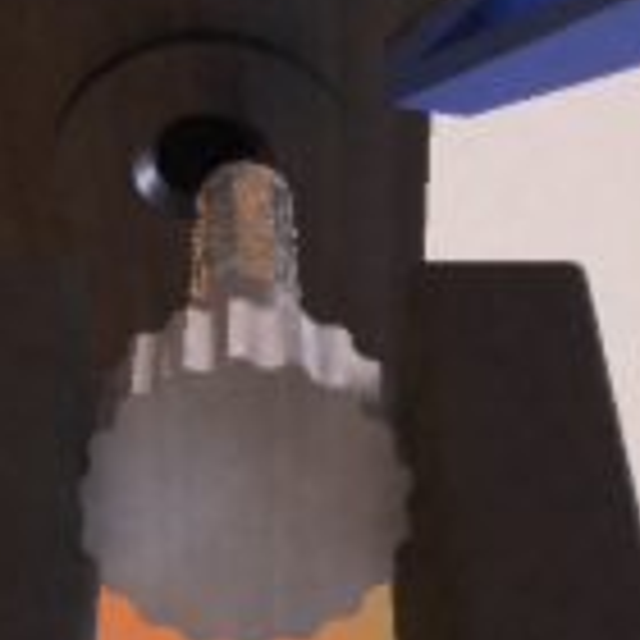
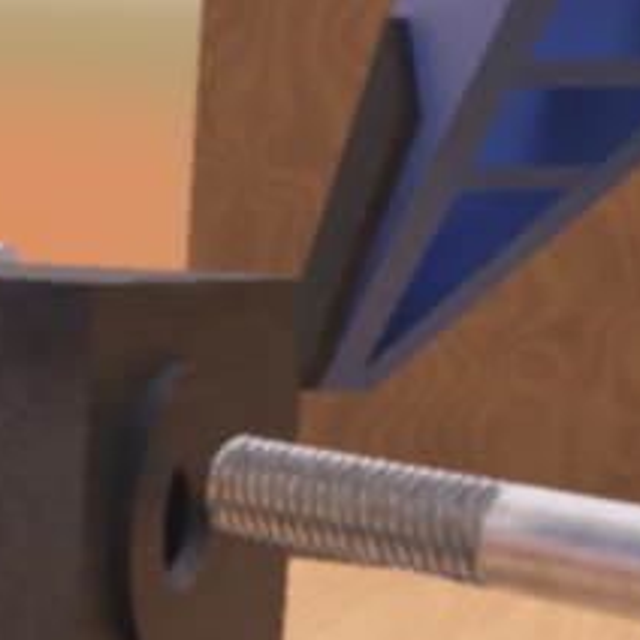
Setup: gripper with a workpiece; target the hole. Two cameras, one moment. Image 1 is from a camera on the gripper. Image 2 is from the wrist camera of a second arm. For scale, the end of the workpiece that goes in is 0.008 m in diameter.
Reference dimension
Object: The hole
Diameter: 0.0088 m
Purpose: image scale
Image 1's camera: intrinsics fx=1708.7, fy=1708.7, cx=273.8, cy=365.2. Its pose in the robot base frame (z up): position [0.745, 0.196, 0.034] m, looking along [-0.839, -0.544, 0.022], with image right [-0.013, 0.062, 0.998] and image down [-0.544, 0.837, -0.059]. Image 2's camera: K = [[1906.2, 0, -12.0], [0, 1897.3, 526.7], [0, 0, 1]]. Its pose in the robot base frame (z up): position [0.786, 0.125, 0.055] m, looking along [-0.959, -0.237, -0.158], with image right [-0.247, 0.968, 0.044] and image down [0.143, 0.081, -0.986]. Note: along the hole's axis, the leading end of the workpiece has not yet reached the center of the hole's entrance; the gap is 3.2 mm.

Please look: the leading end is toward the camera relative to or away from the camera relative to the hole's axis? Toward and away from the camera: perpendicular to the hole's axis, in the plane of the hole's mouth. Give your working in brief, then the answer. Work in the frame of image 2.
Image 2: leading end at (234, 484), hole at (188, 519)
Image 1: leading end at (244, 205), hole at (205, 167)
Let g be the gap along the axis, d the offset away from image 2's camera, and s the offset downward in image 2
s ≈ -3.3 mm
In image 2 it looks 3.4 mm out along the axis: 0.95 g + 0.32 d = 3.4
In image 1 it looks 3.2 mm out along the axis: 0.63 g + 0.77 d - 0.1 s = 3.2
Solving: g = 3.2 mm, d = 1.1 mm
Final answer: away

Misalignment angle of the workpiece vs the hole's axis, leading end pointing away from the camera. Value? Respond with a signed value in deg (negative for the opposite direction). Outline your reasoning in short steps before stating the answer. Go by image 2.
If it were straight, the workpiece would be seen about 72° from end-on
It's seen about 53° from end-on
Its back end leans 72 - 53 = 19° toward the camera, so its leading end points away from the camera
Final answer: +19

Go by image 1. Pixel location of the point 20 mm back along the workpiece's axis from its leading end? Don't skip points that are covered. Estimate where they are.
(244, 301)

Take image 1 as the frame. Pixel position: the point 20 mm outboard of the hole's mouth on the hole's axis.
(213, 336)

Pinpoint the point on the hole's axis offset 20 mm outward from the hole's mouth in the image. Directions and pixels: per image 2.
(438, 547)

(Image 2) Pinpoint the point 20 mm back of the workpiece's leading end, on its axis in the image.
(450, 527)

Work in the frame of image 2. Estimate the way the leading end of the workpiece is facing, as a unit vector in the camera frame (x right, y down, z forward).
[-0.69, -0.17, 0.70]

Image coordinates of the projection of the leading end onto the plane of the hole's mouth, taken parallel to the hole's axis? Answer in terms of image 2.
(197, 480)

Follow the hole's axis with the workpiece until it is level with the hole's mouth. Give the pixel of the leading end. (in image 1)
(242, 180)

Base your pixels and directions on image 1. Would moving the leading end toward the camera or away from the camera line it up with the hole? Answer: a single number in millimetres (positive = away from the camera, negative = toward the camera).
-1.6
